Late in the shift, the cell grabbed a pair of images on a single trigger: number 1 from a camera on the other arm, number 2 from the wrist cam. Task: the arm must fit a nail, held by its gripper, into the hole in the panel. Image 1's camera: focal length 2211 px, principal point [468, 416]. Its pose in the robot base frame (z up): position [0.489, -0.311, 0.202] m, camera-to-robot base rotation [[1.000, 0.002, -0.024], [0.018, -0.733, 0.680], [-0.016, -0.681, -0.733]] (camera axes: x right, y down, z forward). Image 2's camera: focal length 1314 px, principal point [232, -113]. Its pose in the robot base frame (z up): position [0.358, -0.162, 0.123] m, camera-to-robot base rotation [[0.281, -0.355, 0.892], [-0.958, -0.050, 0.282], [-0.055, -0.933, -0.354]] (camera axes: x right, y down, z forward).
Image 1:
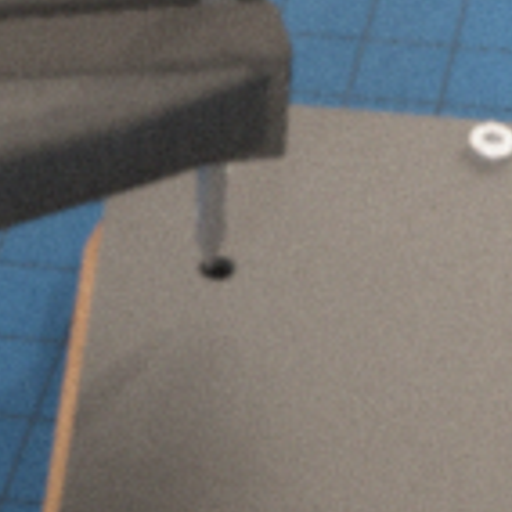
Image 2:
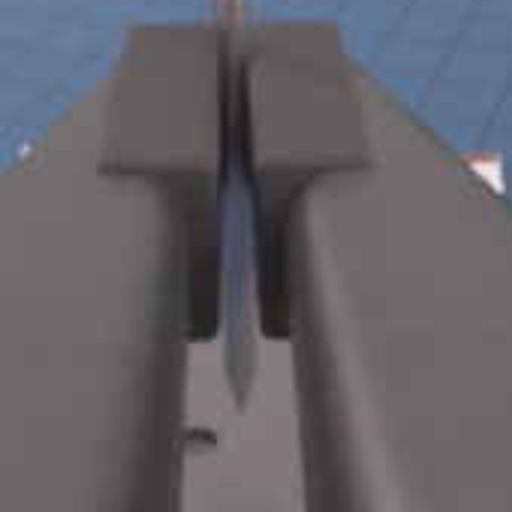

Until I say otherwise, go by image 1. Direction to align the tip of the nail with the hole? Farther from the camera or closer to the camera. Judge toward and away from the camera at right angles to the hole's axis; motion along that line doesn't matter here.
Farther
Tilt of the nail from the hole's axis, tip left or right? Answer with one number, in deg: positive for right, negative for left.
0
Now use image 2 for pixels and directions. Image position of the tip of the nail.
[241, 412]
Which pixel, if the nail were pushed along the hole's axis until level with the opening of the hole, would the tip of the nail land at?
[242, 453]
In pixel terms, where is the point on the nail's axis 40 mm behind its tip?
[232, 22]
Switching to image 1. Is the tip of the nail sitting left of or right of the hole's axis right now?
Left
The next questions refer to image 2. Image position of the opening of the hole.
[196, 440]
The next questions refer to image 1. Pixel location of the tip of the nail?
[208, 267]
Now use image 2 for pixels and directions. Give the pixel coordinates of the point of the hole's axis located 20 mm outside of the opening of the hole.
[191, 258]
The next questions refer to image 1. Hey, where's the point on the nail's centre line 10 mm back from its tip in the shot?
[211, 201]
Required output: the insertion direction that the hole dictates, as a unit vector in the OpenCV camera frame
[-0.12, 0.68, 0.73]
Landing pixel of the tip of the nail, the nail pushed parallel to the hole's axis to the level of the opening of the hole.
[207, 296]
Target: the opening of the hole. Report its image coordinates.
[217, 267]
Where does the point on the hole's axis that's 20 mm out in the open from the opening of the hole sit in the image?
[223, 135]
